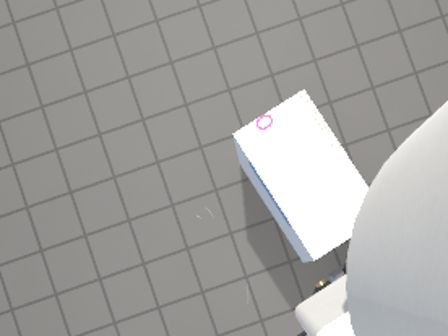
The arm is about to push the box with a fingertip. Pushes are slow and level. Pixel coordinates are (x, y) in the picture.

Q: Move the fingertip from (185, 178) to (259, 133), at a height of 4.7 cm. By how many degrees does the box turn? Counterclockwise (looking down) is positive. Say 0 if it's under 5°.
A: -27
